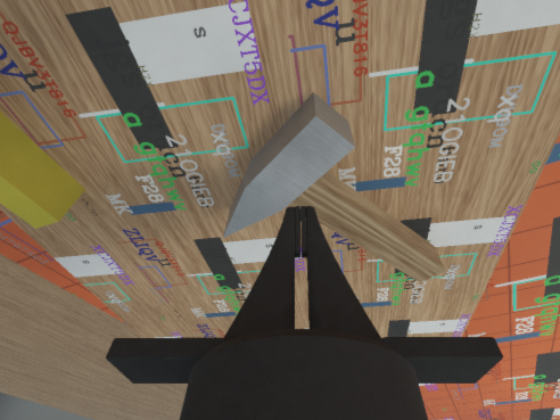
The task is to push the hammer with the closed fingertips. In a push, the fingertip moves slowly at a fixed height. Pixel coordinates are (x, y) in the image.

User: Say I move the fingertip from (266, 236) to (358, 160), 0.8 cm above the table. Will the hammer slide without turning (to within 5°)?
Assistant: No
